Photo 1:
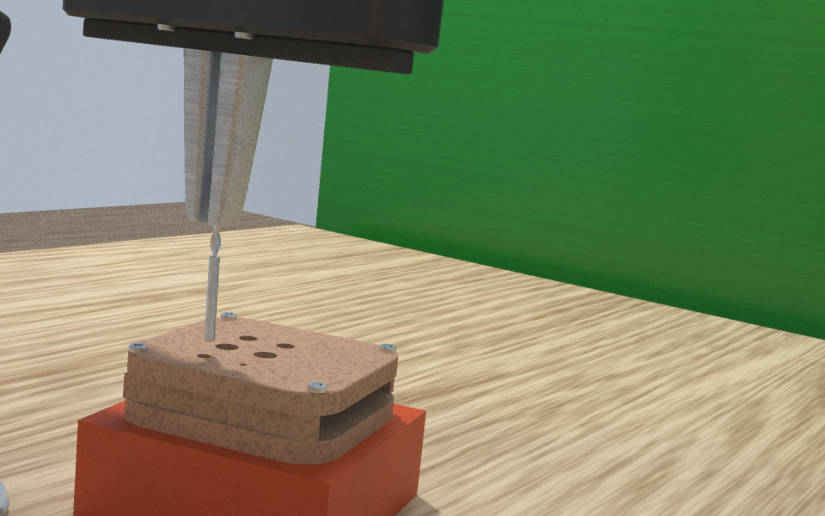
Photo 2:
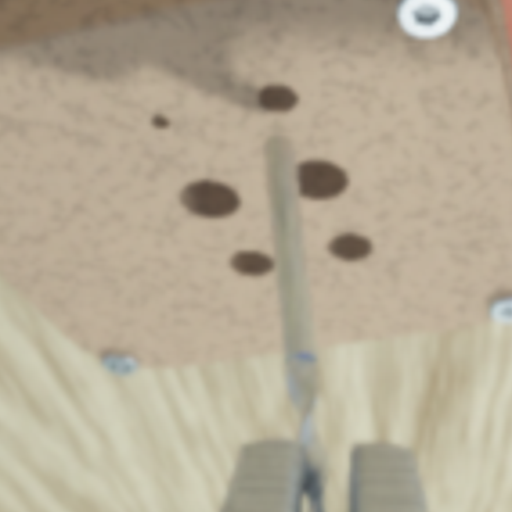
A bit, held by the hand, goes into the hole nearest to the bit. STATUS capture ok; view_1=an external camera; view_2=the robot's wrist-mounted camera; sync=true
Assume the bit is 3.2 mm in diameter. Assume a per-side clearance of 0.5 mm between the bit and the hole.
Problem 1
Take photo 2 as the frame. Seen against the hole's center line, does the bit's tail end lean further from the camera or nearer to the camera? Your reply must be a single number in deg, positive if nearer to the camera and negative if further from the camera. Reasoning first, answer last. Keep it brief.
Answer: If it were straight, the bit would be seen about 48° from end-on
It's seen about 53° from end-on
Its tail end leans 53 - 48 = 5° further from the camera, so its leading end points nearer to the camera
=> -5

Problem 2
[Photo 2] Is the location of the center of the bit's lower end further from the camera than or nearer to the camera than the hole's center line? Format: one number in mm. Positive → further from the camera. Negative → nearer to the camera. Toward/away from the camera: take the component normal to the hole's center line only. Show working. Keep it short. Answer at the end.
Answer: Photo 2: leading end at [278, 141], hole at [278, 98]
Photo 1: leading end at [209, 341], hole at [203, 356]
Let g be the gap along the axis, d the offset away from photo 2's camera, and s the offset to the right in photo 2
s ≈ 0.3 mm
In photo 2 it looks 4.3 mm out along the axis: 0.71 g + 0.7 d = 4.3
In photo 1 it looks 1.3 mm across the axis (right is positive): 0.8 d - 0.6 s = 1.3
Solving: g = 4.2 mm, d = 1.8 mm
=> 1.8
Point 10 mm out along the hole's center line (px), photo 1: [206, 323]
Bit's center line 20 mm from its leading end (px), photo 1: [213, 274]
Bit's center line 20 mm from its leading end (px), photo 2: [296, 310]
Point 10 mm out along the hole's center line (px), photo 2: [273, 172]
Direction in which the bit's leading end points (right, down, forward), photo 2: [-0.13, -0.92, 0.37]
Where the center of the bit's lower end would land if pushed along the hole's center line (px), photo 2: [279, 111]
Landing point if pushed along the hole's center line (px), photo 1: [208, 355]
